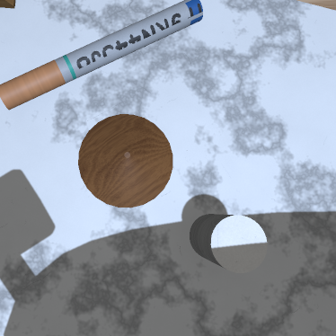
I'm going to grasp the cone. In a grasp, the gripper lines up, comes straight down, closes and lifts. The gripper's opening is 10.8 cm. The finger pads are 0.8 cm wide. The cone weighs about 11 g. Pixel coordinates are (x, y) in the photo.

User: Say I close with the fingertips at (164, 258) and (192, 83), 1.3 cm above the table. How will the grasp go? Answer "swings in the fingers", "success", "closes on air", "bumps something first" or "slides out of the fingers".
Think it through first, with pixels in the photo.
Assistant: Way in: clear.
Between the pads: nothing. They close 1.1 cm short of it.
Answer: closes on air
